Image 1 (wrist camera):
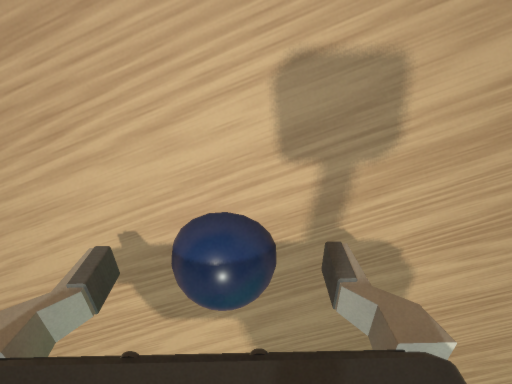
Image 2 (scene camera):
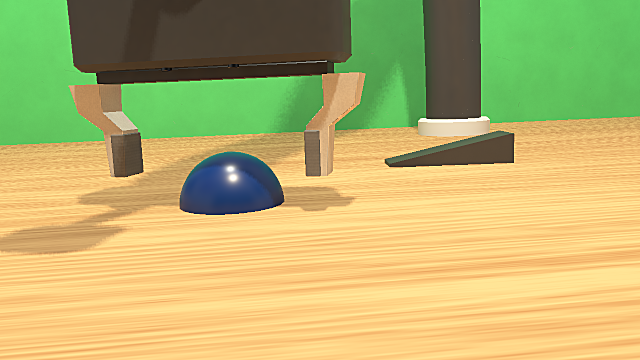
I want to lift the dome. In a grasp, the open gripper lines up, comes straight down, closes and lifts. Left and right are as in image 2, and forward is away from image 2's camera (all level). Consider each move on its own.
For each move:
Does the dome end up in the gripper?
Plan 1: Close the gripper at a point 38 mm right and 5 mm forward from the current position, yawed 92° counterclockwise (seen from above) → No.
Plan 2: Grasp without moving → No.
